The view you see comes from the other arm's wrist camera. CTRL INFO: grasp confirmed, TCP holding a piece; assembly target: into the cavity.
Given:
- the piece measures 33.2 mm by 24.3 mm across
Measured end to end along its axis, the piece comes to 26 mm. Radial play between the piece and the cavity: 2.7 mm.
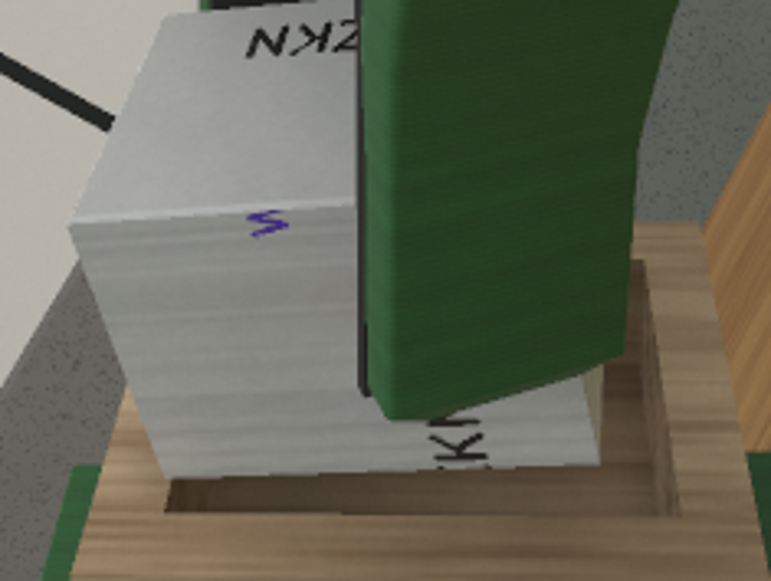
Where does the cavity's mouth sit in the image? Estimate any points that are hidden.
[428, 373]
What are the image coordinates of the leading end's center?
[400, 348]
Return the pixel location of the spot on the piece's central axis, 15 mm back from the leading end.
[361, 206]
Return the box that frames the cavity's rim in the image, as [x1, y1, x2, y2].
[163, 258, 681, 517]
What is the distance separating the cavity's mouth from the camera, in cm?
14.0 cm
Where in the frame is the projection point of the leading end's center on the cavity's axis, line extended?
[427, 326]
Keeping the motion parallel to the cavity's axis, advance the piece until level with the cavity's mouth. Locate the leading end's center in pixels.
[402, 396]
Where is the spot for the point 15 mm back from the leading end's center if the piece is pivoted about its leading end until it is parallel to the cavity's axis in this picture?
[395, 192]
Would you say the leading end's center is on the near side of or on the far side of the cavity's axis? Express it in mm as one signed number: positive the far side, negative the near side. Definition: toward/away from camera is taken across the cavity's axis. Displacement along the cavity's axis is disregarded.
-2.5
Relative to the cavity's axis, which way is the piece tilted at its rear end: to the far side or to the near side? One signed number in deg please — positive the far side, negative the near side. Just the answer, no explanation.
-5
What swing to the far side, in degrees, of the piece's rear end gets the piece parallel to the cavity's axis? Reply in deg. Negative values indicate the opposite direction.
5
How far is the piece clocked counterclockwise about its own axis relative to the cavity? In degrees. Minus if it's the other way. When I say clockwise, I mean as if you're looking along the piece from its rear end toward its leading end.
-6
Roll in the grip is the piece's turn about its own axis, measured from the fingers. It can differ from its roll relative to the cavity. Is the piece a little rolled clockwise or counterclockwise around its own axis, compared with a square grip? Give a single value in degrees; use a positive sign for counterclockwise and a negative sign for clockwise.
-30
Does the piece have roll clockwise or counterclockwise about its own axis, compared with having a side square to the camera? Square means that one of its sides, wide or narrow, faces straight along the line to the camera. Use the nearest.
Clockwise
